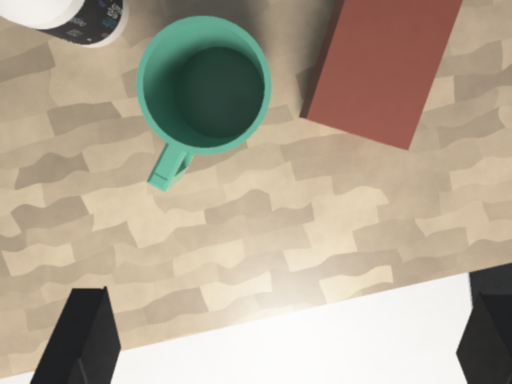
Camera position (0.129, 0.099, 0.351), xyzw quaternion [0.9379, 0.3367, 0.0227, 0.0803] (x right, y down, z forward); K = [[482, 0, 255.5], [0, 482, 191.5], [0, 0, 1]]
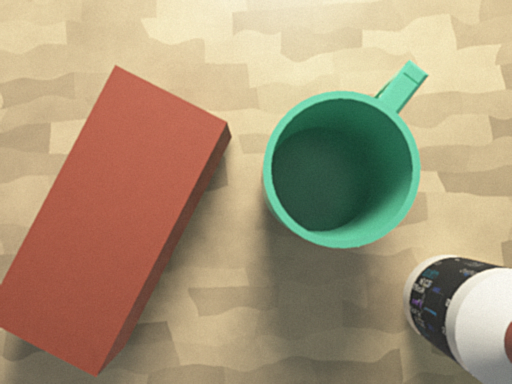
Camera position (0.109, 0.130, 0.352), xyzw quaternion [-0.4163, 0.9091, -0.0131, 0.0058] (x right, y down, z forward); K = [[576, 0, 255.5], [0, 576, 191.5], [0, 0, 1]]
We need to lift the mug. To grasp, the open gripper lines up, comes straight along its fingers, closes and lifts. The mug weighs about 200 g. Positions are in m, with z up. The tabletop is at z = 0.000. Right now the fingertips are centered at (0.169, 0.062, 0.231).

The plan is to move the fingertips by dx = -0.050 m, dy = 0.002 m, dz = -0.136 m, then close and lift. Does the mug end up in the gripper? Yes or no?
No

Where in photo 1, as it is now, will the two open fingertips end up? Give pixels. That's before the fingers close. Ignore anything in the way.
(118, 149) and (292, 151)
